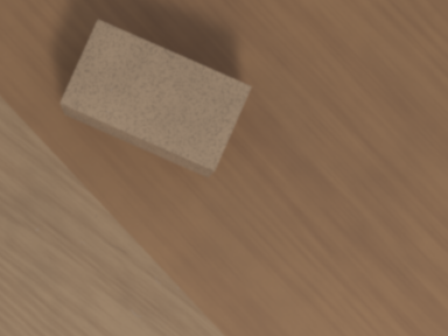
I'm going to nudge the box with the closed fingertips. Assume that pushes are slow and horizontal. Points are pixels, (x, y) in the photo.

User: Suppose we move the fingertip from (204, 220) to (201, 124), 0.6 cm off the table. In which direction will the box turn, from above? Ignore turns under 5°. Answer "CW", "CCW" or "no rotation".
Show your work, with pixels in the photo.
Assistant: In the photo, it goes mostly up.
The center of mass is at (154, 101).
The push's line passes right of the center of mass.
Pushing up, right of the center of mass, turns it counterclockwise.
Answer: CCW
